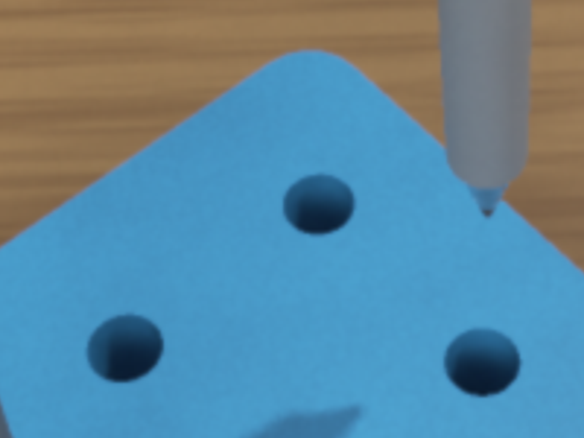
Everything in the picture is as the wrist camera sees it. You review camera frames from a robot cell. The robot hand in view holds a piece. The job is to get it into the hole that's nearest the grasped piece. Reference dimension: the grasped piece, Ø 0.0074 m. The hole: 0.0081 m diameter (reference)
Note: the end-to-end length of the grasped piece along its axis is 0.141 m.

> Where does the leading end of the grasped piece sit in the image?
[487, 214]
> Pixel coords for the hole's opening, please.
[482, 361]
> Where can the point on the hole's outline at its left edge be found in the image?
[444, 360]
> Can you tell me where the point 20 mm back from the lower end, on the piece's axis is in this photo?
[486, 114]
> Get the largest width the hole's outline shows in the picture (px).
77 px
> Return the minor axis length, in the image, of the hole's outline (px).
68 px
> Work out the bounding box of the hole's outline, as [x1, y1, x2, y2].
[444, 328, 520, 396]
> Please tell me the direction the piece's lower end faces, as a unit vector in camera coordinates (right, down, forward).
[0.01, 0.55, 0.84]
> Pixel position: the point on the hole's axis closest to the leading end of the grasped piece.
[488, 214]
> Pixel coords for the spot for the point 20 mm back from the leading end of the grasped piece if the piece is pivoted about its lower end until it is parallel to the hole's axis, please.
[492, 88]
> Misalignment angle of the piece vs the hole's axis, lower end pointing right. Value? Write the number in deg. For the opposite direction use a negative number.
1
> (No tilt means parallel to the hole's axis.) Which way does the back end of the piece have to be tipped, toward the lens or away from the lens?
Away from the lens
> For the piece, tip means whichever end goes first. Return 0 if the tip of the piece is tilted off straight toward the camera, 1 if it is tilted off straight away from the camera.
1
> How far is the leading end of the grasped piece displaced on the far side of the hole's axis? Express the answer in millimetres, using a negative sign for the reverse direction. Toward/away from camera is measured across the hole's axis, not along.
0.0
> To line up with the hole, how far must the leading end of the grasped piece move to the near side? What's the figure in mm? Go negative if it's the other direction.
0.0
